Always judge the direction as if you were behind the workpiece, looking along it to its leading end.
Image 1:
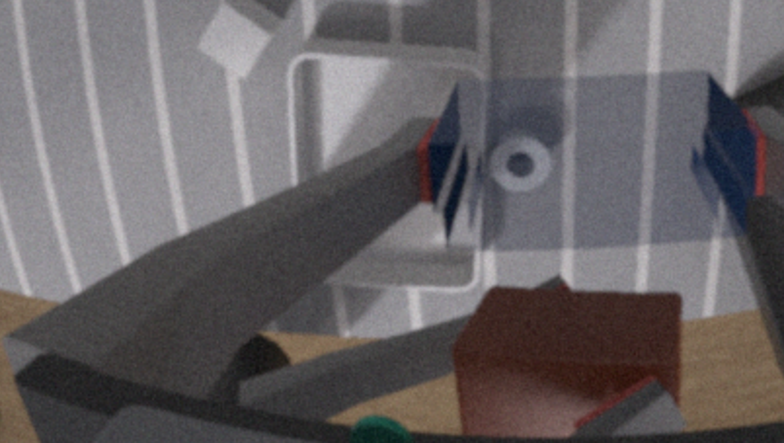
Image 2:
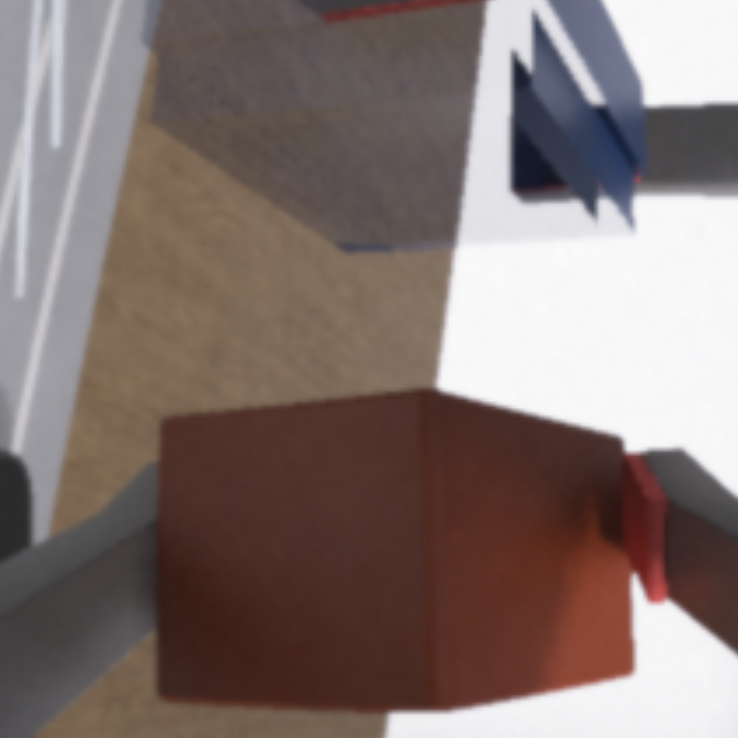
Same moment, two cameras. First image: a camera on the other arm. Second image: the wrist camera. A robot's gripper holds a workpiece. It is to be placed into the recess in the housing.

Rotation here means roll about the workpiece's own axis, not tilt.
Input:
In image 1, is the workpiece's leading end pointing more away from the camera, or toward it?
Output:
toward

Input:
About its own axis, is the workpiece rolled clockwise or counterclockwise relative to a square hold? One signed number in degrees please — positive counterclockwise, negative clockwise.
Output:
30
